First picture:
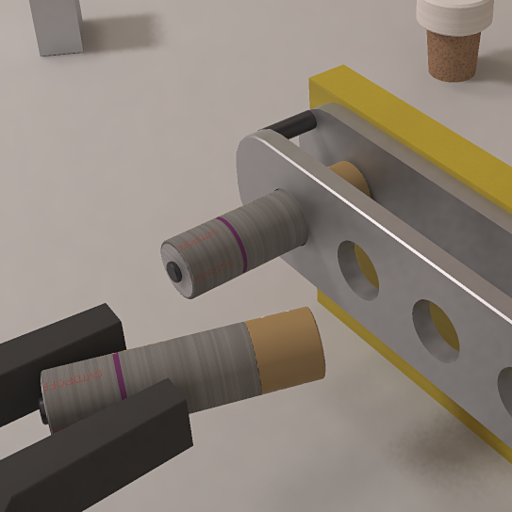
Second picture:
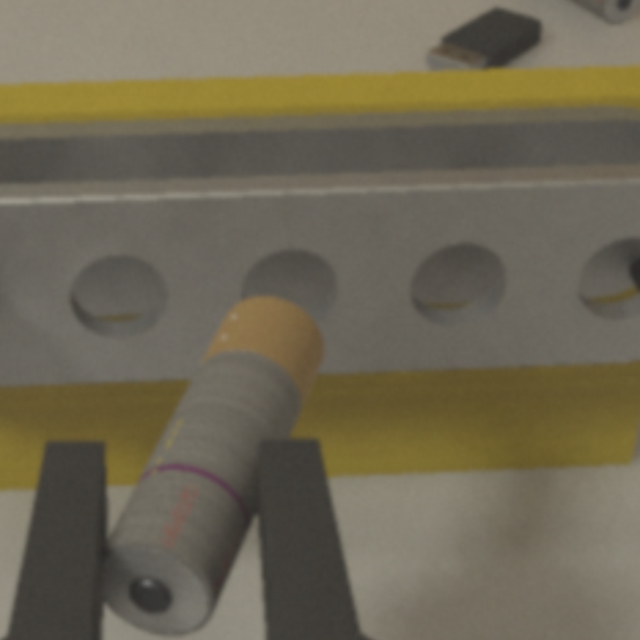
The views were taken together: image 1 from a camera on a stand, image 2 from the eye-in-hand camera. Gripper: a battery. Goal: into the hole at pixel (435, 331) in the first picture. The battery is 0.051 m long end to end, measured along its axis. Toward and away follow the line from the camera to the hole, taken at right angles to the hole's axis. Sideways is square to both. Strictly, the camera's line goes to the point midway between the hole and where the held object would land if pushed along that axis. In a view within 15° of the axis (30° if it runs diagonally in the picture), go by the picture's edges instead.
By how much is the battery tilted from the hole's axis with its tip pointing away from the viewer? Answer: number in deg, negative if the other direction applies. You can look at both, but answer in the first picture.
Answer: -15
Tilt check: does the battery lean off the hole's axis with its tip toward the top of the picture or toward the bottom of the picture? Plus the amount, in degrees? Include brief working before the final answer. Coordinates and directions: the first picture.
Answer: Tip at (316, 341)
50 mm back along its center line: (48, 409)
If it were straight, that would be at (77, 475)
The difference has a component of 75.7 px toward the top of the picture
At about 5.74 px/mm, that's 75.7 / 5.74 = 13.2 mm
Its rear end leans asin(13.2 / 50) = 15° that way, so its tip points toward the bottom of the picture
So: Down, 15°
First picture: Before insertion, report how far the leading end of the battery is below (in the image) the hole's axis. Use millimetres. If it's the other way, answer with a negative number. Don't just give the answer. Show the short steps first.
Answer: Tip at (316, 341), hole at (435, 331)
Gap along the axis ≈ 26.5 mm
Pushed straight in, it lands at (419, 284)
Its miss has a component of 48.9 px toward the top of the picture
Scale that way ≈ 4.84 px/mm
Offset = 48.9 / 4.84 = 10.1 mm
So: -10.1
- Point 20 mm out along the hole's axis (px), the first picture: (360, 376)
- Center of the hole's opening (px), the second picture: (289, 291)
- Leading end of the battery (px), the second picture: (273, 340)
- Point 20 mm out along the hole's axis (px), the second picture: (305, 367)
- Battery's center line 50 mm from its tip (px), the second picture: (152, 591)
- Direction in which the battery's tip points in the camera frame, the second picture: [0.31, -0.61, 0.73]
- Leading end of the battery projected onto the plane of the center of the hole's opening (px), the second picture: (255, 239)
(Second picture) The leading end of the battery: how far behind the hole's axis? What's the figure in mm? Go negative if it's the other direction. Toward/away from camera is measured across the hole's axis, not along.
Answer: -10.1
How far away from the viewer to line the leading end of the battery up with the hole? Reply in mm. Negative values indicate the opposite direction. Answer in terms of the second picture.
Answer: 10.1
